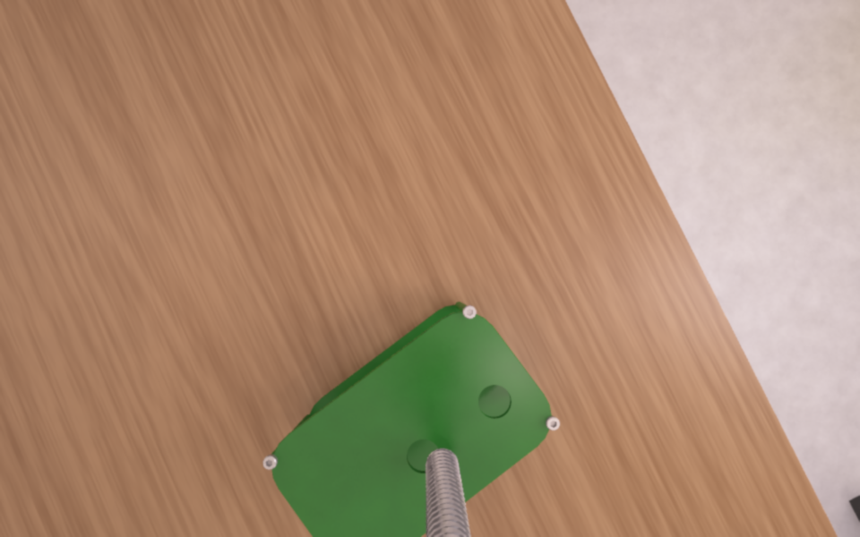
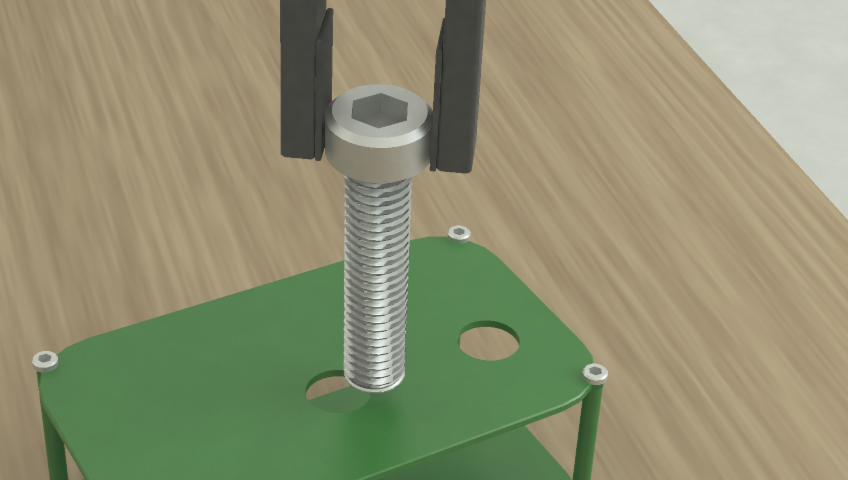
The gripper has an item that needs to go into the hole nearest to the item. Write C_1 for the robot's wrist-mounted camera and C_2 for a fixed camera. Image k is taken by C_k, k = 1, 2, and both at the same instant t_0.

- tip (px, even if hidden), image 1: [442, 463]
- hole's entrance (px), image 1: [423, 456]
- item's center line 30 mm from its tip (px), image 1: [446, 513]
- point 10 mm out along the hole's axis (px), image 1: [423, 468]
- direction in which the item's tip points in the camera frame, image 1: [-0.01, 0.00, 1.00]
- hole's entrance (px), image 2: [338, 391]
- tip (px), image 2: [374, 373]
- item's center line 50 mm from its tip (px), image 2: [377, 217]
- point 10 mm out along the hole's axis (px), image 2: [338, 361]
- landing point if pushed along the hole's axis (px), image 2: [373, 394]
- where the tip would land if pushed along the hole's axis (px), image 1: [441, 455]
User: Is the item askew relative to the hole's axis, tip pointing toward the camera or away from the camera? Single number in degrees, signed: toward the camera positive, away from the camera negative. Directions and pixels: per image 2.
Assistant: -2
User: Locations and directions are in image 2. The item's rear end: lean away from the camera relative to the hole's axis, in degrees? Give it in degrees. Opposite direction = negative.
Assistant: -2
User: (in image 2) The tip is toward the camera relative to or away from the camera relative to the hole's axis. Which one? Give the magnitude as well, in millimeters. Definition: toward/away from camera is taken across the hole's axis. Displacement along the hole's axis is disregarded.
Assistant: toward, 0.9 mm
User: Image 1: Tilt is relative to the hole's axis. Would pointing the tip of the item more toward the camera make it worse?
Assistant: Yes
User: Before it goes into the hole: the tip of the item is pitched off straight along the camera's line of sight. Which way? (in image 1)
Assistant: Toward the lens
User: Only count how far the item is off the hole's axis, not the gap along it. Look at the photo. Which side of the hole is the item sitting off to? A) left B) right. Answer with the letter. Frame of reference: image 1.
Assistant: B
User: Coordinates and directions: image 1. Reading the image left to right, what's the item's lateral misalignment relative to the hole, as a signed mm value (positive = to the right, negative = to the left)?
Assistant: +9.1 mm
